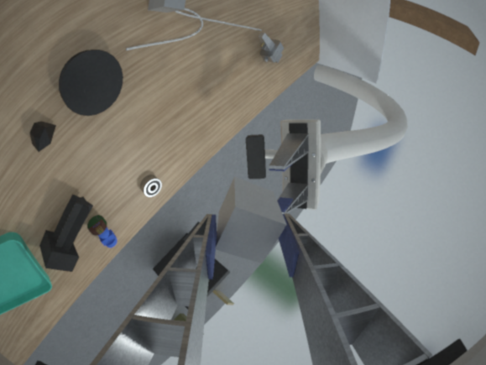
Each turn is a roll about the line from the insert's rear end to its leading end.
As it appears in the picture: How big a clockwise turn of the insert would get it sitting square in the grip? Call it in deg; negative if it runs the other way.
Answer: -22
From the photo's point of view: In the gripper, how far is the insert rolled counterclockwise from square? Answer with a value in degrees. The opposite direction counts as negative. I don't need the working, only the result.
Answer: -22
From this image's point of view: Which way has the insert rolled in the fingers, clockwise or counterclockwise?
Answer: Clockwise
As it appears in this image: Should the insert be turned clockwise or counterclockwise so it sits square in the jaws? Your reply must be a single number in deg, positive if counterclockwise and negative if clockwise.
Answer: +22
